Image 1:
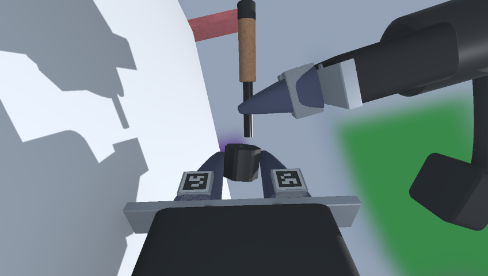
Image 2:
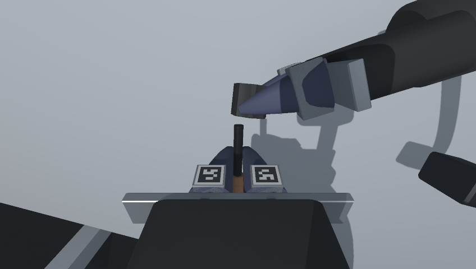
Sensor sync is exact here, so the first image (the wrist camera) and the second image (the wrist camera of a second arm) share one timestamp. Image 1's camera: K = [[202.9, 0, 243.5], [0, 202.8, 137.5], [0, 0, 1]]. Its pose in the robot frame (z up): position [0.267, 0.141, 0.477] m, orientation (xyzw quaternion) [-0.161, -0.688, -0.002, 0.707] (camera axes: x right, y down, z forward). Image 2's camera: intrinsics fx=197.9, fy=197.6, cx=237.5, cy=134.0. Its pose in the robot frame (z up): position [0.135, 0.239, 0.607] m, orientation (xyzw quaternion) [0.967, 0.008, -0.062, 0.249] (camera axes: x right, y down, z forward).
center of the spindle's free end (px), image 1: [248, 136]
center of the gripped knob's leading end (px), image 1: [243, 146]
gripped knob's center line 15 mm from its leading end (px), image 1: [241, 166]
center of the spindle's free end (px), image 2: [238, 125]
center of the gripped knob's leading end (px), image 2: [248, 116]
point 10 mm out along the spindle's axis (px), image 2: [239, 111]
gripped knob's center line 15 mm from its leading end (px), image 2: [251, 95]
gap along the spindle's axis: 5.9 mm
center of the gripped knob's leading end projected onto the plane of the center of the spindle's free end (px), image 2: [248, 124]
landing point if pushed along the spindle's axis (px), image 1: [242, 138]
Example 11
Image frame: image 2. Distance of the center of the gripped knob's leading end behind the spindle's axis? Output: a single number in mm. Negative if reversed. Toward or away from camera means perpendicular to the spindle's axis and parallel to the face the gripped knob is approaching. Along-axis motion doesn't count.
4.1
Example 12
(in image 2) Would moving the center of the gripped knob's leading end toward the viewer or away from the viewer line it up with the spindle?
toward
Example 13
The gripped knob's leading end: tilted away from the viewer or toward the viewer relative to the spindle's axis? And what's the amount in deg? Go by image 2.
toward, 7 deg
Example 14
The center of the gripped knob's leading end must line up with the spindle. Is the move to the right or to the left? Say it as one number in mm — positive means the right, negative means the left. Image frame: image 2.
-6.8
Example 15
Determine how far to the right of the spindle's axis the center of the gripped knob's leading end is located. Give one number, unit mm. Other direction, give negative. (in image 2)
6.8
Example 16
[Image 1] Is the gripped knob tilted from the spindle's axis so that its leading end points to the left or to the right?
right
